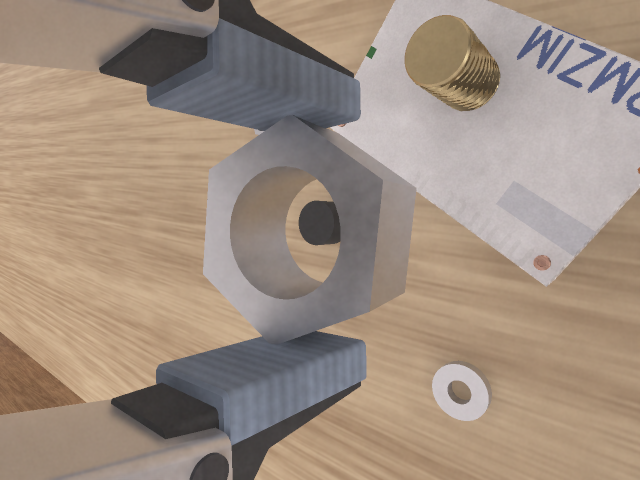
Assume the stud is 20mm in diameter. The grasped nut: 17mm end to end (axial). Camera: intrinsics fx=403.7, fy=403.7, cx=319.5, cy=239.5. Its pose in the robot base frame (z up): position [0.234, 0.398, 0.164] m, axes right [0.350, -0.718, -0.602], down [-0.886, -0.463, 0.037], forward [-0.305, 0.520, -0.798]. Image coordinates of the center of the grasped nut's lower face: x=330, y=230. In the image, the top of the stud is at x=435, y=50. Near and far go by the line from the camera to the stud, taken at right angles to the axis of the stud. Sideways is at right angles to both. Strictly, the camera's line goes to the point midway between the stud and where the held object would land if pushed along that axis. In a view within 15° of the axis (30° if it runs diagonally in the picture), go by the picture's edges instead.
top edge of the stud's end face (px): x=450, y=16
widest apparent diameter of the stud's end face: 74 px
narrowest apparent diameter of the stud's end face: 56 px
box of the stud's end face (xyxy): [405, 16, 468, 84]
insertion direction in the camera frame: [0.60, -0.04, 0.80]
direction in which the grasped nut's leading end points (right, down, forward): [0.48, -0.05, 0.87]
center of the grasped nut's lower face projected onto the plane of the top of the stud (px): x=426, y=227

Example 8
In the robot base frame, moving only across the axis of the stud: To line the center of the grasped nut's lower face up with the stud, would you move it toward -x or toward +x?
+x

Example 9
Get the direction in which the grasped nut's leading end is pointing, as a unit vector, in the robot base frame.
[-0.06, 0.13, -0.99]

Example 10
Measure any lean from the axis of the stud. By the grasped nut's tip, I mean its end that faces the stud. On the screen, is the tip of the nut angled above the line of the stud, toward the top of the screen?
No

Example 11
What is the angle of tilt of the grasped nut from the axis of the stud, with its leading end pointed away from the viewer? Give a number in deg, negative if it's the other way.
7

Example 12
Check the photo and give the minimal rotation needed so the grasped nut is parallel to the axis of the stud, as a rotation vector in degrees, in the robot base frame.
[-8, -3, 0]
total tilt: 8°
